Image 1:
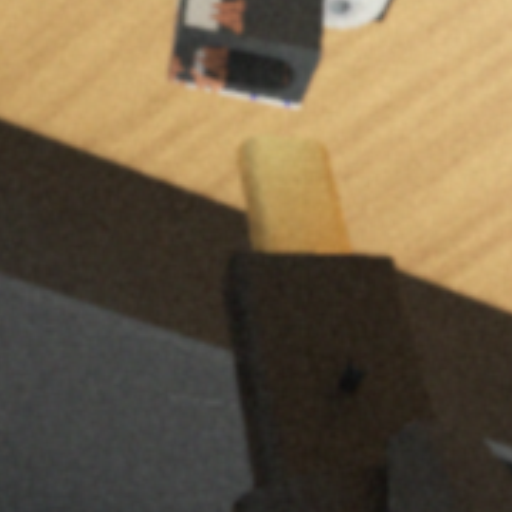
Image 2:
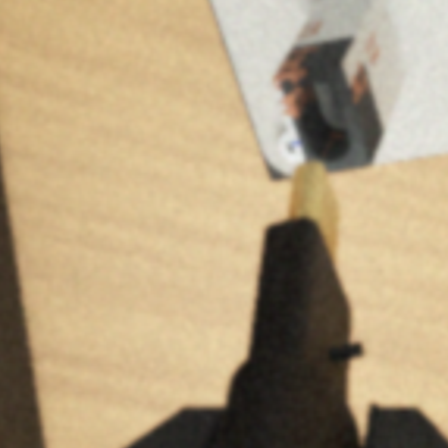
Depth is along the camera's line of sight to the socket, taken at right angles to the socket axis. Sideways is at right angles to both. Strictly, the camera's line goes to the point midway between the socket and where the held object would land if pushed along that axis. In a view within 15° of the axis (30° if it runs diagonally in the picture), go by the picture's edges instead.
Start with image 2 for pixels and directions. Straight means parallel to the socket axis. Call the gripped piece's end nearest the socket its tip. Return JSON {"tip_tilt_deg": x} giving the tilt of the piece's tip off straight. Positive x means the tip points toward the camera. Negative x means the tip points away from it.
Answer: {"tip_tilt_deg": 5}
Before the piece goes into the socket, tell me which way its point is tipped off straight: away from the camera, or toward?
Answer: Toward
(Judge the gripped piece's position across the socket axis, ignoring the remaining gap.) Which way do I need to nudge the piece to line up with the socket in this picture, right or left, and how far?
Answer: Left, 2.7 mm
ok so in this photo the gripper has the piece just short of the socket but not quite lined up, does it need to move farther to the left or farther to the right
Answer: farther to the left
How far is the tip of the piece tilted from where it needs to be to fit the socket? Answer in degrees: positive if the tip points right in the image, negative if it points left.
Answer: -12°
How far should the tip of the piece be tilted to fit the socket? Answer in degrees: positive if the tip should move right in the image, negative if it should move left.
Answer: +12°
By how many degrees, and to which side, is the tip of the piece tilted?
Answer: 12° to the left
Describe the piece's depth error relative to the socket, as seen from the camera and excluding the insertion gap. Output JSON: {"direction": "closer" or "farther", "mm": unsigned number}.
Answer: {"direction": "farther", "mm": 3.3}
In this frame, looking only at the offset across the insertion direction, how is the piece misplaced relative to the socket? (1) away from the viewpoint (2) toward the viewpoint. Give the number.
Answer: 1
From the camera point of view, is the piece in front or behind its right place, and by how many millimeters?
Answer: Behind, 3.3 mm
